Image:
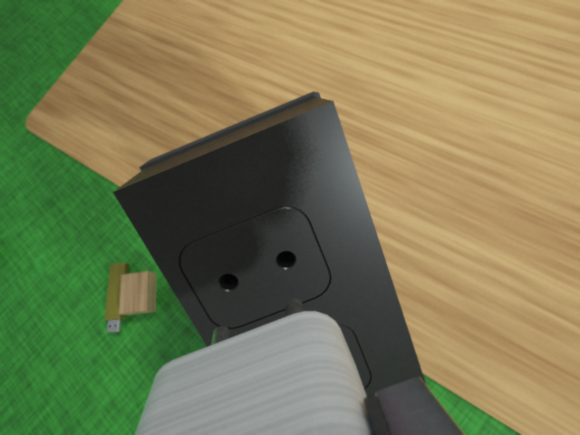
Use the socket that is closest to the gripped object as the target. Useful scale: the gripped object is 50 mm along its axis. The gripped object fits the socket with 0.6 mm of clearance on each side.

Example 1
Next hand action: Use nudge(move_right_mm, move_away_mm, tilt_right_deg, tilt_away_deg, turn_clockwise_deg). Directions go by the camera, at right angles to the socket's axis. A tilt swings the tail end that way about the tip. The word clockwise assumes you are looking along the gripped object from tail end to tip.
nudge(-0.2, -0.5, 0, 0, 0)
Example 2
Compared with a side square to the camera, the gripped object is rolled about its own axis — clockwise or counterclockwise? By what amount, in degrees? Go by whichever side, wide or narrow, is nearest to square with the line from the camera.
23° counterclockwise
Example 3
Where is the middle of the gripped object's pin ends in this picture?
(257, 318)
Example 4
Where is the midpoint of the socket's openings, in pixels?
(257, 271)
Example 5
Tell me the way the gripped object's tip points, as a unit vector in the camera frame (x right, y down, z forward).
[-0.09, -0.35, 0.93]
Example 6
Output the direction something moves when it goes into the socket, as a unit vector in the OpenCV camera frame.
[-0.08, -0.35, 0.93]
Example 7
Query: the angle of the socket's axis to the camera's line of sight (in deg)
29
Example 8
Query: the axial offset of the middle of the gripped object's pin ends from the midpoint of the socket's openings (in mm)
23
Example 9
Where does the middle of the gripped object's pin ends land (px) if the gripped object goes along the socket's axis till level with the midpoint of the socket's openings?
(257, 272)
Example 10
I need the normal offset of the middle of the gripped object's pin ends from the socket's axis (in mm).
1
